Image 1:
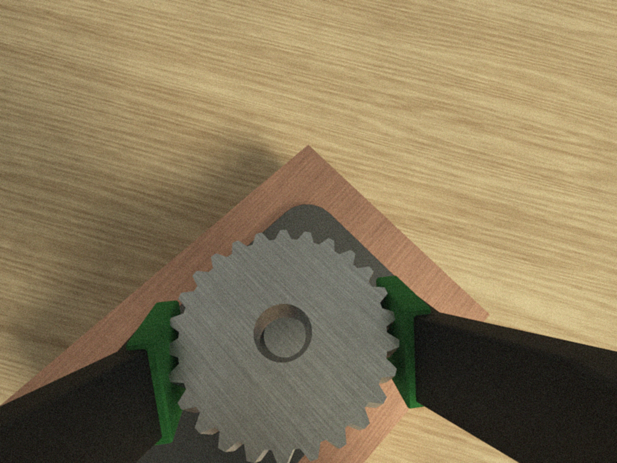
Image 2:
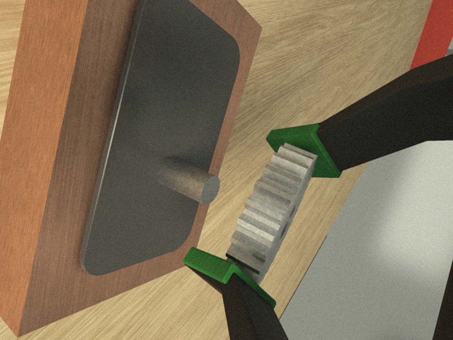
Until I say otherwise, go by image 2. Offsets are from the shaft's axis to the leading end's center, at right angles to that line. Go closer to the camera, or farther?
Farther.

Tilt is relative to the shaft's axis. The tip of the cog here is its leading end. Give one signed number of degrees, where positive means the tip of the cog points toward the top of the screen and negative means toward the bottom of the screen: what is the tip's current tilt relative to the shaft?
2

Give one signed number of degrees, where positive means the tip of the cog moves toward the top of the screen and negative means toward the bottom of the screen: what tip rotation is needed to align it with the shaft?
-2

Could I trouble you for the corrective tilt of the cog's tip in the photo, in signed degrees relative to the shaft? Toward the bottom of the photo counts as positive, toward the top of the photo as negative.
+2°

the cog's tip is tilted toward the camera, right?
yes

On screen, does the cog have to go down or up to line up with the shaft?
Down

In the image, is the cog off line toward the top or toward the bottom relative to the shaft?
Toward the top
